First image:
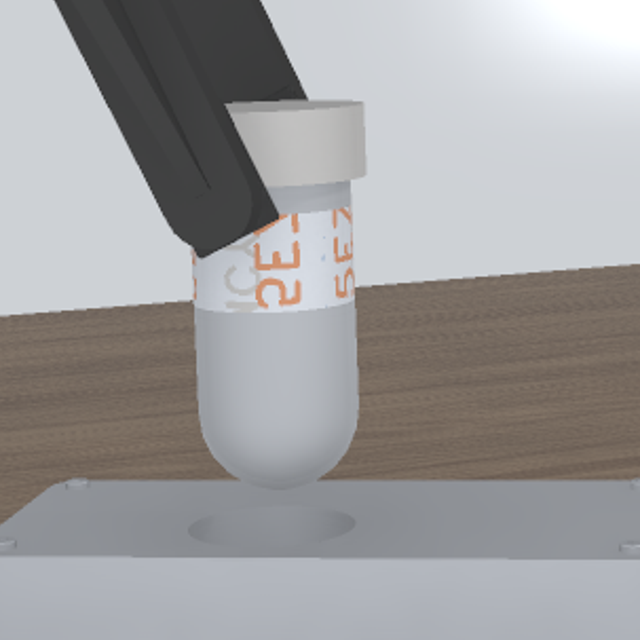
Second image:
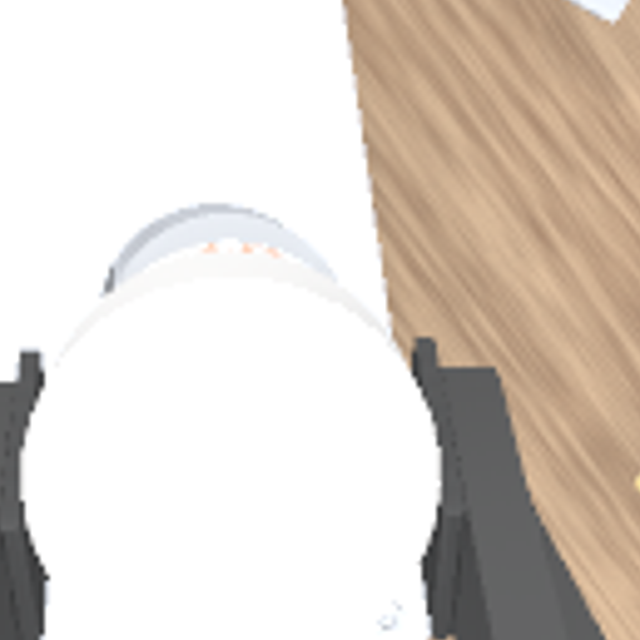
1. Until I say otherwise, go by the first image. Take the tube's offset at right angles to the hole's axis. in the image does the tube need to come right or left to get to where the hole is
left
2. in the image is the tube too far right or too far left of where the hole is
too far right
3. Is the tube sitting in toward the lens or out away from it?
in
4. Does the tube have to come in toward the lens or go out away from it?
out
